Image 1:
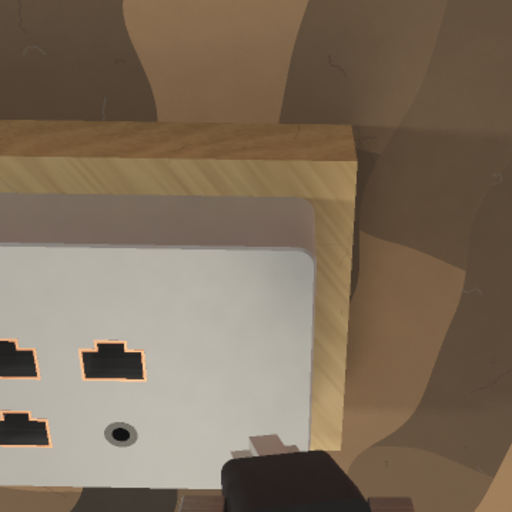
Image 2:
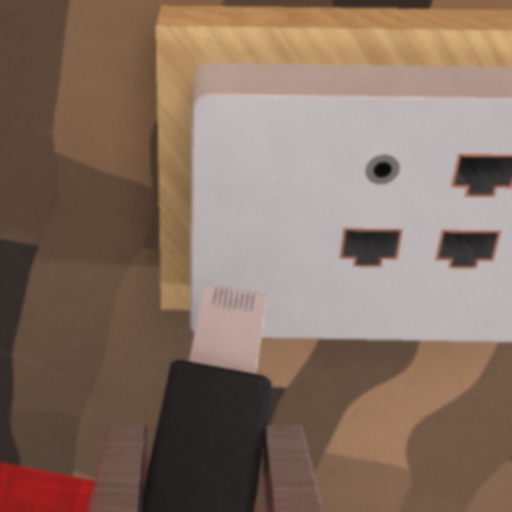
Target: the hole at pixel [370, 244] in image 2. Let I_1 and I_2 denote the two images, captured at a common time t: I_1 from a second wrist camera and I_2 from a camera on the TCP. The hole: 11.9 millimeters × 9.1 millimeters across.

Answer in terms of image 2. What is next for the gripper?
Swing the held object's rear end 19° right and 29° towards the camera, pivoting on its tip. Move the held object 29 mm right and 12 mm away from the camera. Then push it straight in.

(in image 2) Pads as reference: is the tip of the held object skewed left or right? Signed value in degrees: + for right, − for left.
11
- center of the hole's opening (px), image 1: [112, 365]
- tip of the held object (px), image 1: [264, 467]
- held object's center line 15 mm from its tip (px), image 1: [278, 494]
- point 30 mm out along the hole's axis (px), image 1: [73, 487]
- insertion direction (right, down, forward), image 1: [0.01, -0.44, 0.90]
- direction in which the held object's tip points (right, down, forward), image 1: [-0.17, 0.10, 0.98]
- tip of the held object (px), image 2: [235, 294]
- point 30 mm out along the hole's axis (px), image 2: [409, 338]
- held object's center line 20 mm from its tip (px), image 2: [216, 404]
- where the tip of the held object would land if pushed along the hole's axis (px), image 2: [231, 230]
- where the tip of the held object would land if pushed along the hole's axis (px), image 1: [268, 379]
